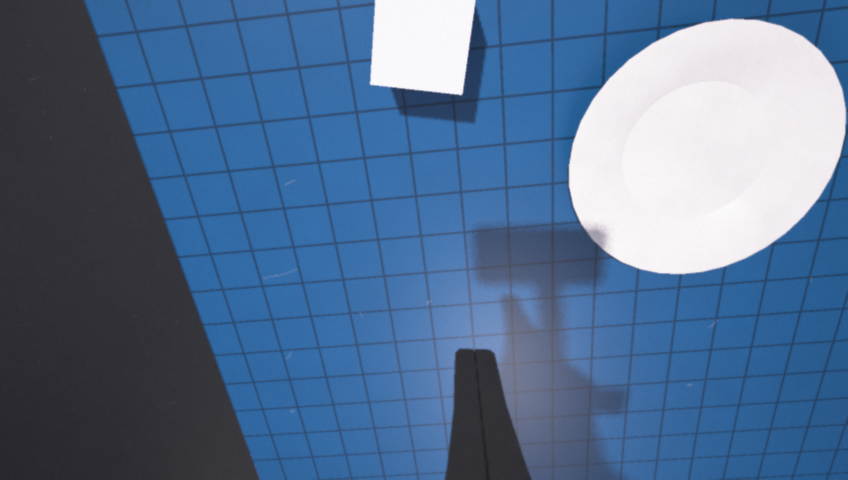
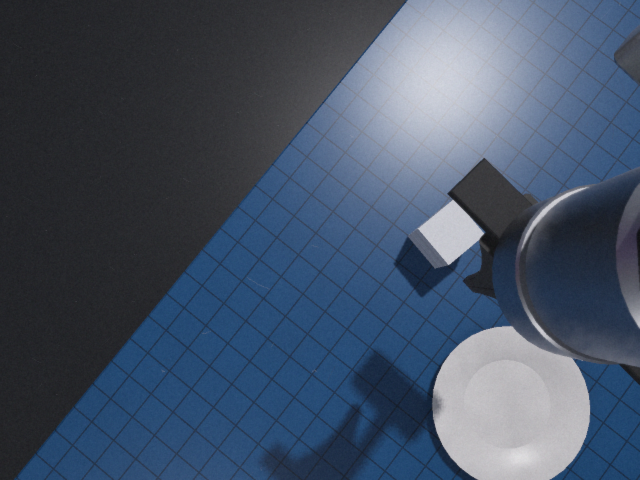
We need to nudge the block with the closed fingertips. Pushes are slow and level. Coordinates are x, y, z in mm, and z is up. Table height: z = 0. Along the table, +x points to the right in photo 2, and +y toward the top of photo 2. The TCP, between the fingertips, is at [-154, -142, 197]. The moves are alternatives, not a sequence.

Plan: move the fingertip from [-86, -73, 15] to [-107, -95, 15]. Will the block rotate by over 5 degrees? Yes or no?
Yes

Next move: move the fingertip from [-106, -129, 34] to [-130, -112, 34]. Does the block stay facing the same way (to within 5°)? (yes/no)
no

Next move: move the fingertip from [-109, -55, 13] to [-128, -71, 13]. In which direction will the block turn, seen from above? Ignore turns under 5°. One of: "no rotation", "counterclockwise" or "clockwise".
counterclockwise

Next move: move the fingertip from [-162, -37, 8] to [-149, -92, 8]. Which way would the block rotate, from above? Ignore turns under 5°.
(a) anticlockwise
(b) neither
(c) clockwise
a

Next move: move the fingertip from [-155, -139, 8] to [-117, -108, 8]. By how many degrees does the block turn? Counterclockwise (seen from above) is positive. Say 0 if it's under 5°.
33

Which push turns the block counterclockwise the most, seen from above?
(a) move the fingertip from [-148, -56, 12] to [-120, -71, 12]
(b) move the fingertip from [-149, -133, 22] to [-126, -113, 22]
(b)

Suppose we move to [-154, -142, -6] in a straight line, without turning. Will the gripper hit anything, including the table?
Yes.

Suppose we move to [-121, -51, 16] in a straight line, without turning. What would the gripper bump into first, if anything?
The block
